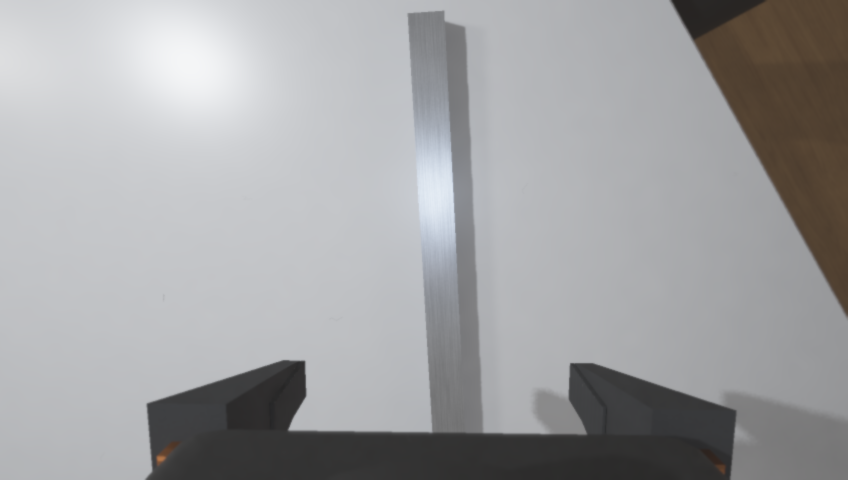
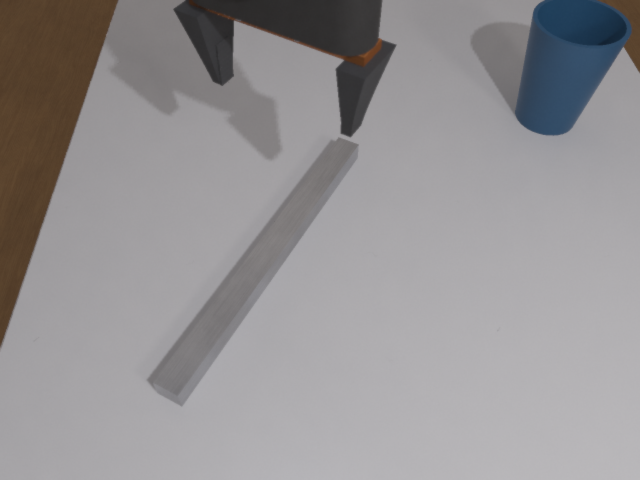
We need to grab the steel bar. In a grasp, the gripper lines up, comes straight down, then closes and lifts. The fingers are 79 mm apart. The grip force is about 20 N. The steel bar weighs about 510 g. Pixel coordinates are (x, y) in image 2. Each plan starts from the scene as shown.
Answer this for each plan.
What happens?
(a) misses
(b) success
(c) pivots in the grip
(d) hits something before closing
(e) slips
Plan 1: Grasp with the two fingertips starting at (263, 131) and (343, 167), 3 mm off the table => d
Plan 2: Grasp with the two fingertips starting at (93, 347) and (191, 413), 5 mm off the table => c
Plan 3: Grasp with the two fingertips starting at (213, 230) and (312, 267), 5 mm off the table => b
